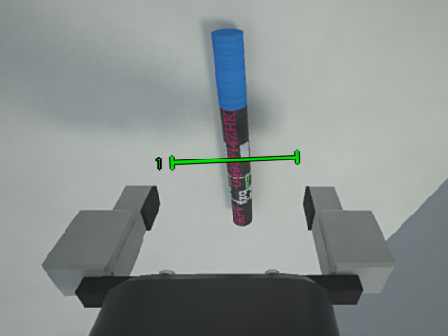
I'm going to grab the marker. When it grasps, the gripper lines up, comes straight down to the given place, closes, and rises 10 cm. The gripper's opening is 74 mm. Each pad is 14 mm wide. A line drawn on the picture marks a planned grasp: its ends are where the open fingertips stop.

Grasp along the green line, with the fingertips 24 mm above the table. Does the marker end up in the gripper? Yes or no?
No
